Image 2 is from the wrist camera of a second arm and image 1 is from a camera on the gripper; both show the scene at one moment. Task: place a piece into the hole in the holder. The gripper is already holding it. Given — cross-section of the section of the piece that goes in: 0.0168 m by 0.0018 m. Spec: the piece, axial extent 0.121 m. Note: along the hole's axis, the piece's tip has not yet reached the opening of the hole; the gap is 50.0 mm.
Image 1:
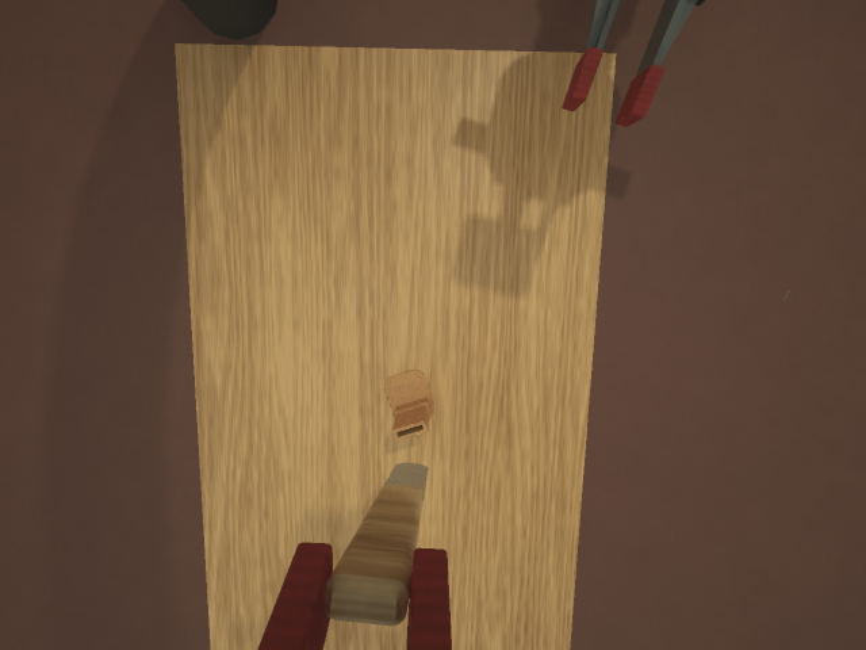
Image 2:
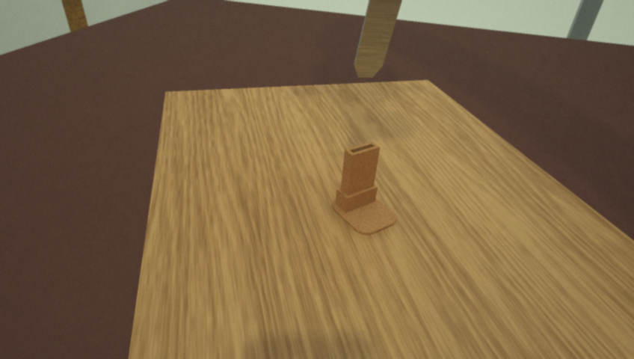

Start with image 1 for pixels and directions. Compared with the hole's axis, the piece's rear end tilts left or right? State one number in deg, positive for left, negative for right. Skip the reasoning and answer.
3

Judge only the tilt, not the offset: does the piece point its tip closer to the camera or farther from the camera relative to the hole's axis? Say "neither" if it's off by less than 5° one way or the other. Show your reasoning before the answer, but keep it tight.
Tip at [413, 464]
50 mm back along its center line: [403, 492]
If it were straight, that would be at [405, 526]
The difference has a component of 30.5 px closer to the camera
At about 2.37 px/mm, that's 30.5 / 2.37 = 12.9 mm
Its rear end leans asin(12.9 / 50) = 15° that way, so its tip points farther from the camera
Final answer: farther

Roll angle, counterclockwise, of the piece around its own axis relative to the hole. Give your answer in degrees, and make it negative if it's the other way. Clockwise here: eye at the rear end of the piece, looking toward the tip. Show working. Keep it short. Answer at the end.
Across its tip, its midline runs from [405, 463] to [421, 464]
Matched to the hole, that would run from [405, 466] to [420, 461]
So it's rolled about 22° clockwise
Final answer: -22

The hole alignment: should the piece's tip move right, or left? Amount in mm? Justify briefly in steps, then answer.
Tip at [413, 464], hole at [409, 431]
Gap along the axis ≈ 50.0 mm
Pushed straight in, it lands at [417, 428]
Its miss has a component of 7.4 px right
Scale that way ≈ 1.46 px/mm
Offset = 7.4 / 1.46 = 5.1 mm
Final answer: left, 5.1 mm

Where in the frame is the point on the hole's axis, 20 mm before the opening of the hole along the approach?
[407, 443]

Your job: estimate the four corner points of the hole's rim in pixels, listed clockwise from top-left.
[396, 432], [421, 424], [423, 429], [397, 437]

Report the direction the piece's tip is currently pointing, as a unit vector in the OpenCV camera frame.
[0.02, 0.15, 0.99]

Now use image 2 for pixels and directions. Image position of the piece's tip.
[365, 77]

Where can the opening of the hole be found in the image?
[362, 147]

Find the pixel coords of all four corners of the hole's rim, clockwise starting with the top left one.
[350, 150], [371, 143], [374, 145], [353, 152]

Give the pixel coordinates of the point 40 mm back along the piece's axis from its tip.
[382, 11]

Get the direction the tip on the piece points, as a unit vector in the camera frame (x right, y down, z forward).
[-0.13, 0.65, 0.75]

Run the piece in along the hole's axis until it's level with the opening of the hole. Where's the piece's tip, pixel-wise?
[356, 150]

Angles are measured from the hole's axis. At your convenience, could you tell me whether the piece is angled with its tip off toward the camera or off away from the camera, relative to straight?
Away
